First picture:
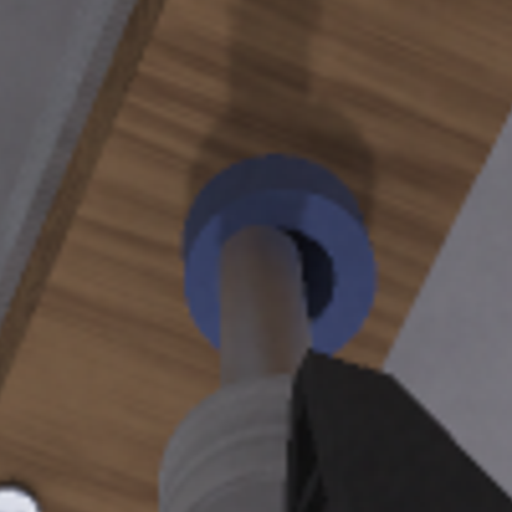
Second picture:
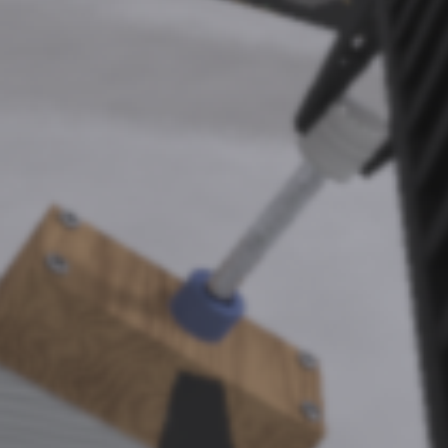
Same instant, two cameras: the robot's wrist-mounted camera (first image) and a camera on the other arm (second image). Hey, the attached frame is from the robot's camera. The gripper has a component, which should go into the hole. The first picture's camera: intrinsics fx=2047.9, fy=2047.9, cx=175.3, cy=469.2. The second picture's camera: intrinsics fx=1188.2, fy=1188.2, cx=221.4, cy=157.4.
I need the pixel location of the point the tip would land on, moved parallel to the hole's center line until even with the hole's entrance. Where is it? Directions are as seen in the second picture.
(213, 295)

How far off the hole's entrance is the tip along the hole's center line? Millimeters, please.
3 mm

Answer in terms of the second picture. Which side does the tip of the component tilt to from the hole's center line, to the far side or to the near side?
Far side

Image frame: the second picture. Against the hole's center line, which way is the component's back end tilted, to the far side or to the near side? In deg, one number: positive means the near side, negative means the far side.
2

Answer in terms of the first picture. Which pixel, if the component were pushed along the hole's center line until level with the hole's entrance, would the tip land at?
(257, 254)

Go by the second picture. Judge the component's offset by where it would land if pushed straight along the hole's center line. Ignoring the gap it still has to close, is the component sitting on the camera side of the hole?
Yes

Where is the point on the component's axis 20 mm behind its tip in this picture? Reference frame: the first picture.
(265, 345)

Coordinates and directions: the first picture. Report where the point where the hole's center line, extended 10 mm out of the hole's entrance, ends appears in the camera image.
(287, 321)

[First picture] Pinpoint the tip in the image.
(259, 264)

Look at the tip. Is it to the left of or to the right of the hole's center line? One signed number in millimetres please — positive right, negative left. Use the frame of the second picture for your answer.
-1

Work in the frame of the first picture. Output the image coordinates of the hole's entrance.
(280, 281)

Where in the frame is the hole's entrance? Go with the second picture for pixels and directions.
(218, 292)

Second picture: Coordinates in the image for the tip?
(218, 288)

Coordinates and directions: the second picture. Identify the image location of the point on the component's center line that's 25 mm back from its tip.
(274, 221)
